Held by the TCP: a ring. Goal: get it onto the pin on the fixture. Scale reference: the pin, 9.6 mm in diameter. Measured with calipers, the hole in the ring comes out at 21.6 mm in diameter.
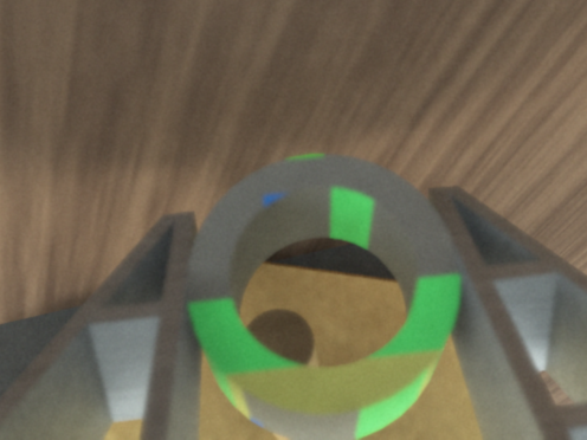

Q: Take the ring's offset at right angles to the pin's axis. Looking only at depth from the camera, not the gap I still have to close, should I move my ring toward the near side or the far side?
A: Toward the near side.

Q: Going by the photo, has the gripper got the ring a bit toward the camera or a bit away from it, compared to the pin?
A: A bit away from the camera, 1.7 mm.

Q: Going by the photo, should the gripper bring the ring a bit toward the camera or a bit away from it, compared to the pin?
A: A bit toward the camera, 1.7 mm.

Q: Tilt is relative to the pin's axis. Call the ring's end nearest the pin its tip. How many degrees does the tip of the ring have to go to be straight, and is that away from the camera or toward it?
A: 2°, toward the camera

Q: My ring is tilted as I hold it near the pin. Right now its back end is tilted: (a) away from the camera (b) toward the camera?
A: b

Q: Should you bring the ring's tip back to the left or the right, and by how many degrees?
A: The right, 3°

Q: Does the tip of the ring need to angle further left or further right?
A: Further right

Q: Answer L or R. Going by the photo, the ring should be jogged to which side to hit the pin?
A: L
